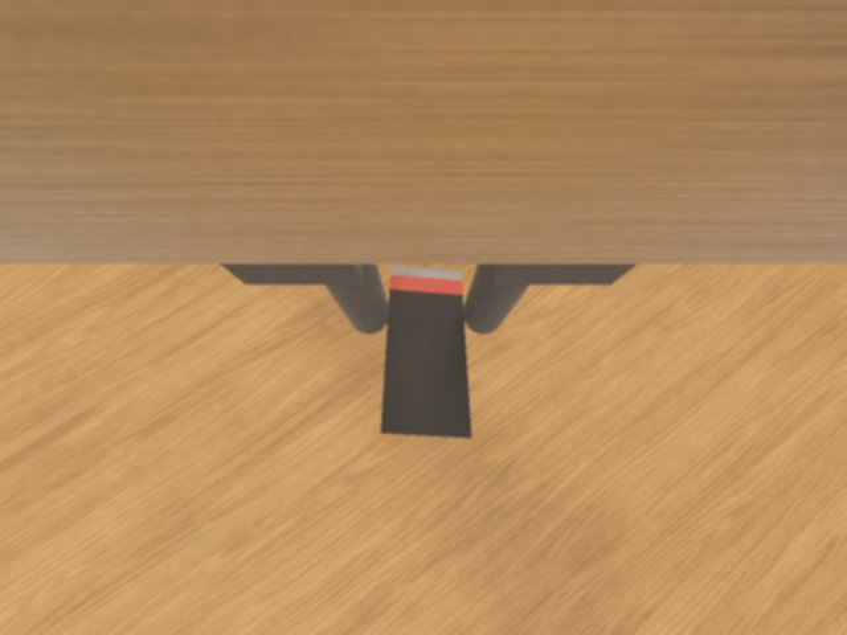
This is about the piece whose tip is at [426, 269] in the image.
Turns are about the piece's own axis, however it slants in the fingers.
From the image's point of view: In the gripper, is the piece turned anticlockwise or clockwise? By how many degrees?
Clockwise, 7 degrees
